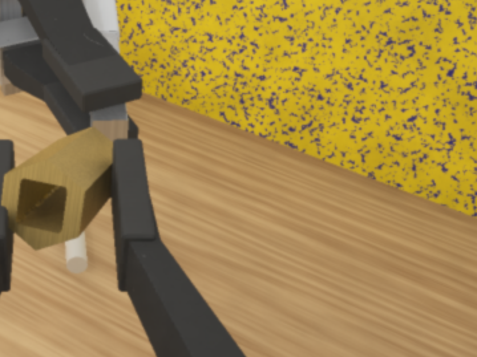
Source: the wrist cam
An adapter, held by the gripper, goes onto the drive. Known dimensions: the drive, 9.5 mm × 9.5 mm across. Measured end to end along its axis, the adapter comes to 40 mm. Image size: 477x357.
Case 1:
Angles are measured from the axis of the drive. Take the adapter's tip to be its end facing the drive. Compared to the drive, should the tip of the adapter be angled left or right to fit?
Left.

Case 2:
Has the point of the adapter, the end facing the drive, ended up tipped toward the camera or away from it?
Away from it

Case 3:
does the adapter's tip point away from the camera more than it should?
yes

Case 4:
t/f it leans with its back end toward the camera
true

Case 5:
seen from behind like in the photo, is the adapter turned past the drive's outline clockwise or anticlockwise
clockwise

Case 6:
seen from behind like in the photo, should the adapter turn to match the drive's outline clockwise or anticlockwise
anticlockwise

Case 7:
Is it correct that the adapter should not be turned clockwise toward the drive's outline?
Yes

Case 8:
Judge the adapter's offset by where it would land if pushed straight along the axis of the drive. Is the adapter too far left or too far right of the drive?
left

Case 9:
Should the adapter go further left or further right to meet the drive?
right
